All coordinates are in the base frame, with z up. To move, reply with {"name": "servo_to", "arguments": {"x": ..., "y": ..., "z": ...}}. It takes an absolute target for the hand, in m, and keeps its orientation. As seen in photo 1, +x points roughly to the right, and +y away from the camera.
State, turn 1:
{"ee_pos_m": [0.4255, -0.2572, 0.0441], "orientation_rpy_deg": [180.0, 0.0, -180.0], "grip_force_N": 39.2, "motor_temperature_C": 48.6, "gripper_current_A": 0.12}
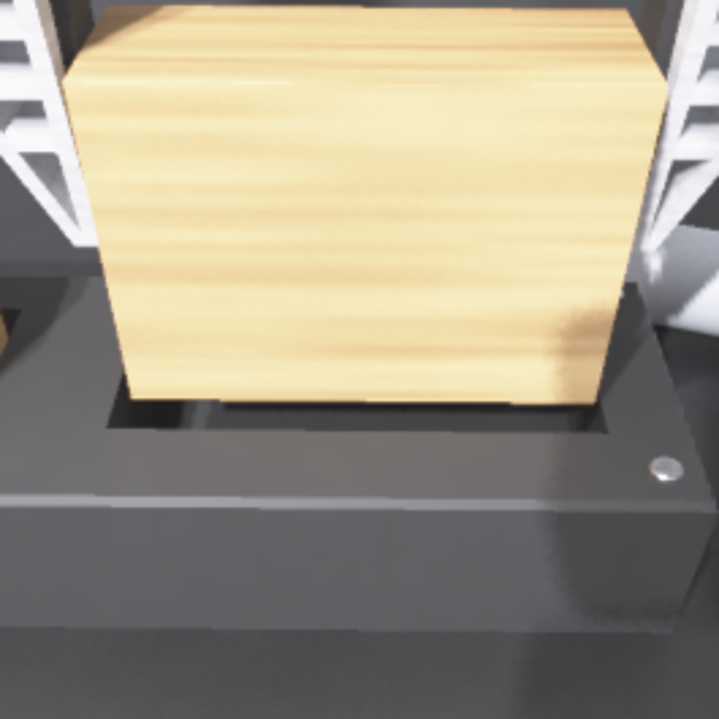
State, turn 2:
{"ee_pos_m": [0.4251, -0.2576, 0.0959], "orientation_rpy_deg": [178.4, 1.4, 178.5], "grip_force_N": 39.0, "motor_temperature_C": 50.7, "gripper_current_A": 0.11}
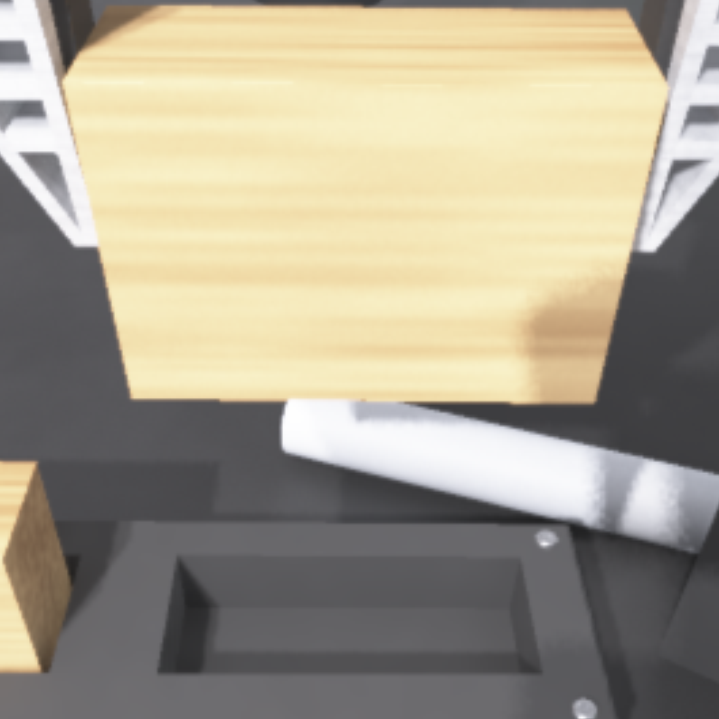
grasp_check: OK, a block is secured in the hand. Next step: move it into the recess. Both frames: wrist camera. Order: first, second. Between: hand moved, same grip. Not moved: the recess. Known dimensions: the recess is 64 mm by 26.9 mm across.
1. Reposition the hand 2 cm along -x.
{"name": "servo_to", "arguments": {"x": 0.4051, "y": -0.2576, "z": 0.0959}}
